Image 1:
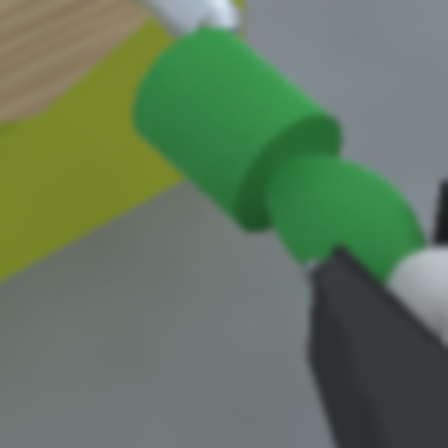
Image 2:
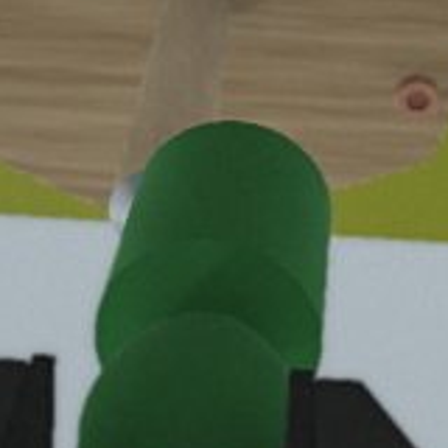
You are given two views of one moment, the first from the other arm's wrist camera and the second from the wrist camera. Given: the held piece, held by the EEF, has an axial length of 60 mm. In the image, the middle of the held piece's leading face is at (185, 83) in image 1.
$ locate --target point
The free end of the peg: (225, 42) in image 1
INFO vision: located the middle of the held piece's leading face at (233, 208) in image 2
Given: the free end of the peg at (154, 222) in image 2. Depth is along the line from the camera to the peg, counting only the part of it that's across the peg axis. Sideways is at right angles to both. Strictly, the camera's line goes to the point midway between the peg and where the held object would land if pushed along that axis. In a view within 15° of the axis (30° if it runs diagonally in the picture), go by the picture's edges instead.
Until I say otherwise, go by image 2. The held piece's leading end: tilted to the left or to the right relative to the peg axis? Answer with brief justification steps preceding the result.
Leading end at (233, 208)
20 mm back along its center line: (206, 348)
If it were straight, that would be at (218, 349)
The difference has a component of 12.0 px to the left
At about 13.9 px/mm, that's 12.0 / 13.9 = 0.9 mm
Its rear end leans asin(0.9 / 20) = 3° that way, so its leading end points to the right
=> right
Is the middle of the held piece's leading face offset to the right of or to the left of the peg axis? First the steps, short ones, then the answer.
Leading end at (233, 208), peg at (154, 222)
Gap along the axis ≈ 0.9 mm
Pushed straight on, it lands at (234, 203)
Its miss has a component of 75.9 px to the right
Scale that way ≈ 11.67 px/mm
Offset = 75.9 / 11.67 = 6.5 mm
=> right
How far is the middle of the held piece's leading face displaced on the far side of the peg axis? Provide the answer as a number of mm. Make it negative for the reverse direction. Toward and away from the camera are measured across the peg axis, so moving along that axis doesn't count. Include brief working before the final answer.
Image 2: leading end at (233, 208), peg at (154, 222)
Image 1: leading end at (185, 83), peg at (225, 42)
Let g be the gap along the axis, d the offset away from image 2's camera, and s the offset to the right in image 2
s ≈ 6.5 mm
In image 2 it looks -2.4 mm out along the axis: 0.51 g + 0.86 d - 0.04 s = -2.4
In image 1 it looks -0.2 mm out along the axis: 0.82 g - 0.45 d - 0.35 s = -0.2
Solving: g = 0.9 mm, d = -3.0 mm
=> -3.0
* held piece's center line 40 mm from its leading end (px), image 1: (415, 284)
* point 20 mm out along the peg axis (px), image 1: (330, 138)
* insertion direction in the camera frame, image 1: [-0.63, -0.55, 0.55]
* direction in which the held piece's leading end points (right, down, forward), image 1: [-0.67, -0.53, 0.53]
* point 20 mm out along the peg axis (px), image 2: (125, 364)
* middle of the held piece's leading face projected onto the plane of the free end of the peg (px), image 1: (180, 79)
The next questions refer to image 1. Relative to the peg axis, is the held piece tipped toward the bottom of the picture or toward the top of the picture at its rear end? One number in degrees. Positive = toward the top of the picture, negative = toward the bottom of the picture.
2
